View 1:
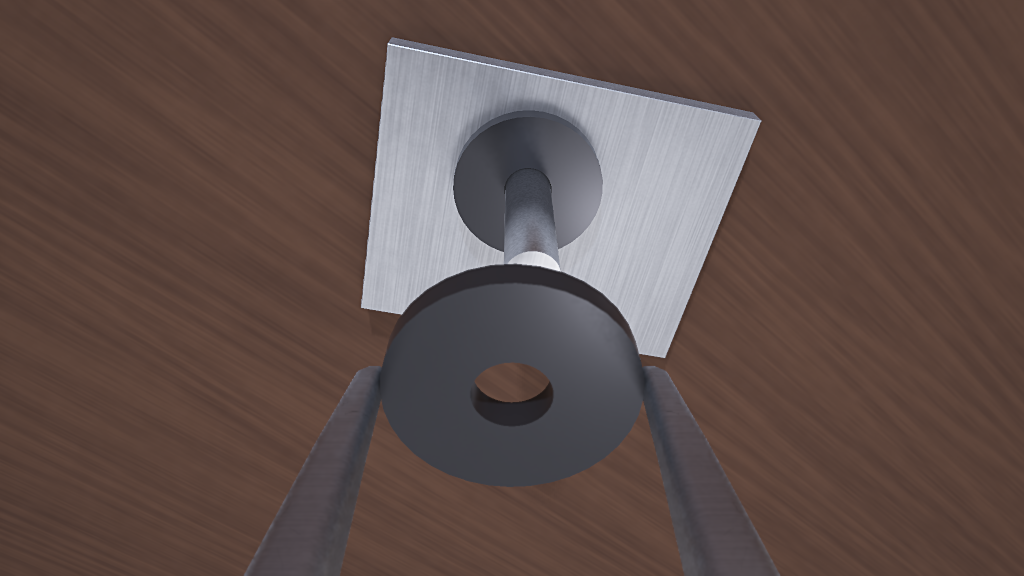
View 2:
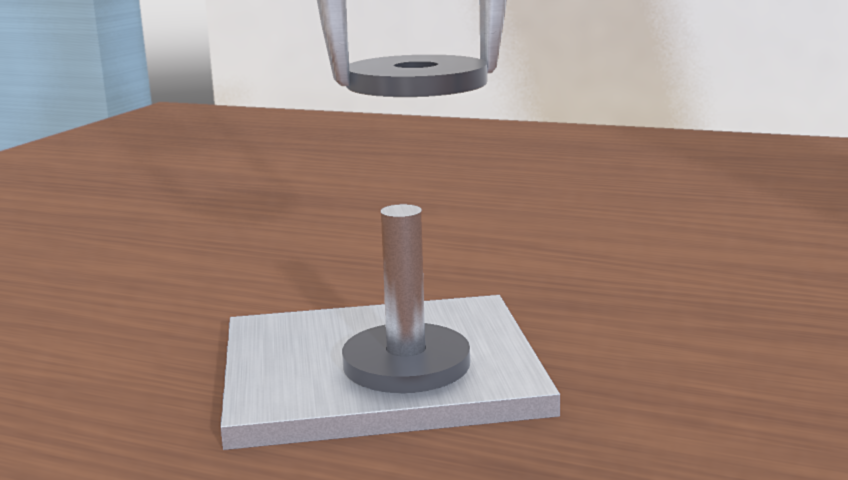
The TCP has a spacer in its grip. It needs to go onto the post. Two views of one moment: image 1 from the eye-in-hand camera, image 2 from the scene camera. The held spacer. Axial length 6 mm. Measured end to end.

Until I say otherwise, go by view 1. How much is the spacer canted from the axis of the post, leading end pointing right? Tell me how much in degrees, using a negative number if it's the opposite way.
0
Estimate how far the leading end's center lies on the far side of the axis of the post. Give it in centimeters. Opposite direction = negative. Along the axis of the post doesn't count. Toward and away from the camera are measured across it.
-0.5
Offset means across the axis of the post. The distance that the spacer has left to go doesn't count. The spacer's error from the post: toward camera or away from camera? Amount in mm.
Toward camera, 5 mm.
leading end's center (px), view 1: (512, 372)
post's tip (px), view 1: (532, 276)
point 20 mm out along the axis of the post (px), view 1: (534, 330)
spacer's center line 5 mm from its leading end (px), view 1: (512, 392)
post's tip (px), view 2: (401, 210)
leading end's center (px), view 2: (416, 84)
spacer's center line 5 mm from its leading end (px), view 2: (416, 67)
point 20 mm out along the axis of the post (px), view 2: (398, 146)
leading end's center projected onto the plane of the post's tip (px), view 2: (420, 213)
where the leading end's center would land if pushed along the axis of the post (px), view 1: (512, 255)
